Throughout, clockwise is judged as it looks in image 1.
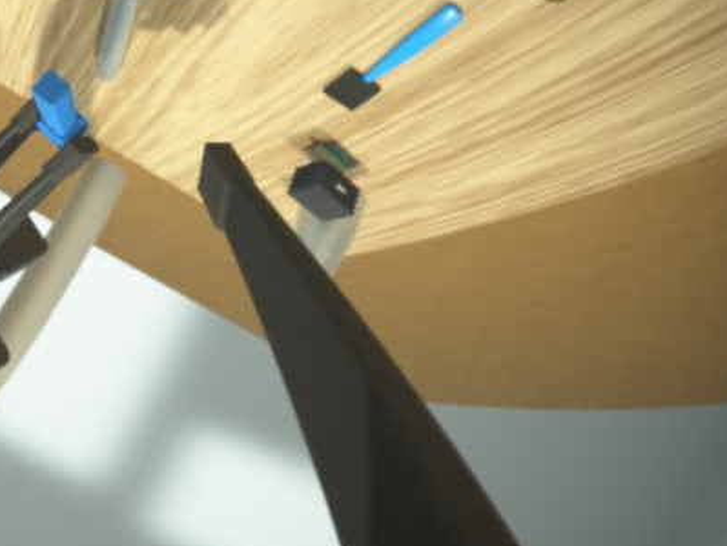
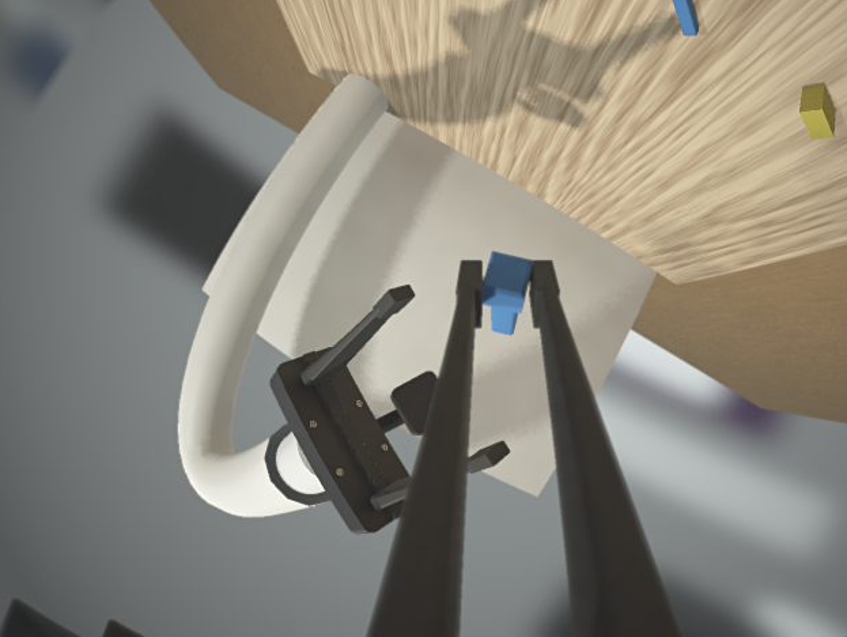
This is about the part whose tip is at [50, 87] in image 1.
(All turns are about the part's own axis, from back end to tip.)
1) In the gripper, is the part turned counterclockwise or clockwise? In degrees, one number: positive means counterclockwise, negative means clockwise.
+14
